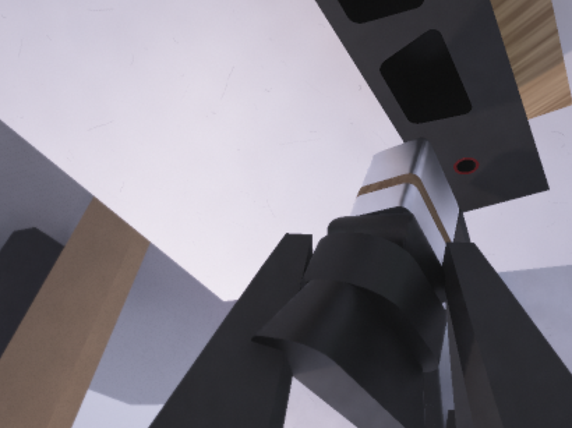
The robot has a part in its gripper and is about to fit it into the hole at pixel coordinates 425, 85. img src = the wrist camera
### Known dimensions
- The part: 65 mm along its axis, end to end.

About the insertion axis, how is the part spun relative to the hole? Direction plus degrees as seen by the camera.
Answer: CW 2°
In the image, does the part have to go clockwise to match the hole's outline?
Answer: No.
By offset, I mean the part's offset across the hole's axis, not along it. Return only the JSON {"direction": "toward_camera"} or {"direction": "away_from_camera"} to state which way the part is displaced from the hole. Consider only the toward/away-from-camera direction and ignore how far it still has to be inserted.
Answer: {"direction": "away_from_camera"}
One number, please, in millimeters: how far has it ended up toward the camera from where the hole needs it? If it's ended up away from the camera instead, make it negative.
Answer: -18 mm
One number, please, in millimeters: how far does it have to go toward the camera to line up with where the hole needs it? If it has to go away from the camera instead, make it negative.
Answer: +18 mm
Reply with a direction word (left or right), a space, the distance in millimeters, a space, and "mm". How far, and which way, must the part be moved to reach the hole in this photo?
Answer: right 5 mm
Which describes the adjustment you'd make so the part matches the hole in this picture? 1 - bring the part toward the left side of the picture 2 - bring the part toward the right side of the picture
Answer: 2
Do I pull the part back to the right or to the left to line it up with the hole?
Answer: right
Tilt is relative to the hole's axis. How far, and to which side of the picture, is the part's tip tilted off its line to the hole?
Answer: 15° to the right
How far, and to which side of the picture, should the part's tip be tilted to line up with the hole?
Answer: 15° to the left
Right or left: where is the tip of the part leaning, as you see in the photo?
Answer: right
